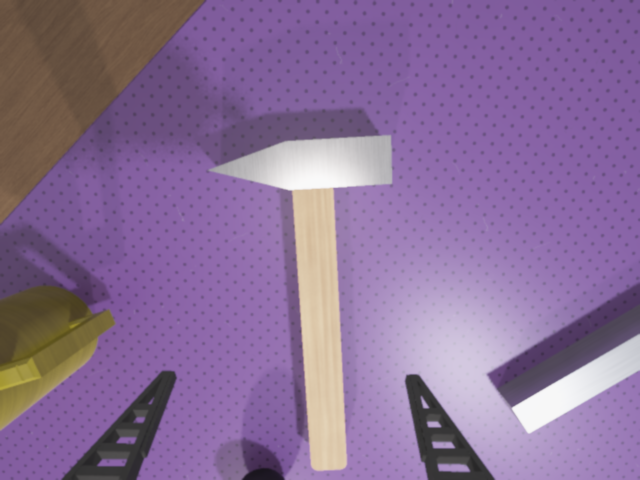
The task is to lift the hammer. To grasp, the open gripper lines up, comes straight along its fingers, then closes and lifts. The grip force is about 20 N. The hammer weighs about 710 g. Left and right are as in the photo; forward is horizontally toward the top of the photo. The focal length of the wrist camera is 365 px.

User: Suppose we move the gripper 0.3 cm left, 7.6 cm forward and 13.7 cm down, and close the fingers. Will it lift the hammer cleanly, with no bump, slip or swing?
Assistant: No.
